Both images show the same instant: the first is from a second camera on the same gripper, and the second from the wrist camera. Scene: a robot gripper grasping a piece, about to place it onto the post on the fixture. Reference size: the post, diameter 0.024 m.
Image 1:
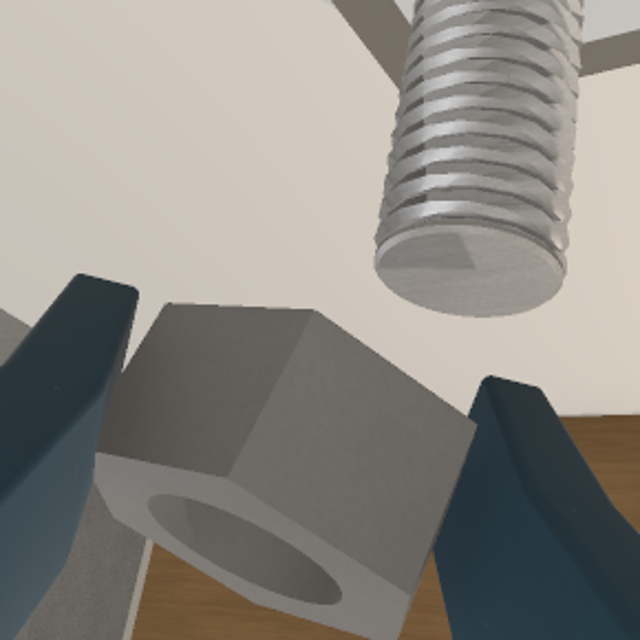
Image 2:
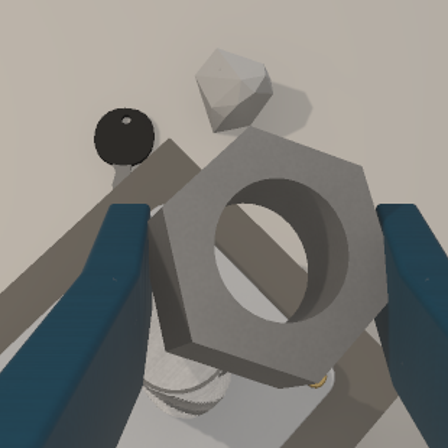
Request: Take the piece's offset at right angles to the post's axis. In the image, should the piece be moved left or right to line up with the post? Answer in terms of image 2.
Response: Left

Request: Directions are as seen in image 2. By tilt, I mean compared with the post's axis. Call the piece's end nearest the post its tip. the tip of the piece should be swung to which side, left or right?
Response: right

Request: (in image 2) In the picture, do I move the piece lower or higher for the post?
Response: Move it lower in the picture.

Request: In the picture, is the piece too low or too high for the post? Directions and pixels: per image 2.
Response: It's too high in the picture.

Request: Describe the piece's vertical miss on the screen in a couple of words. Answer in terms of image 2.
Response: Too far up

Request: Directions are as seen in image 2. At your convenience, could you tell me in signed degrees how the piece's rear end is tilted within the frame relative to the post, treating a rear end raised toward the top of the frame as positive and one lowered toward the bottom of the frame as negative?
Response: -2.6°

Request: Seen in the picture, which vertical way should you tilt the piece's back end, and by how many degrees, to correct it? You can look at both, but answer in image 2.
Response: Up, 2.6°
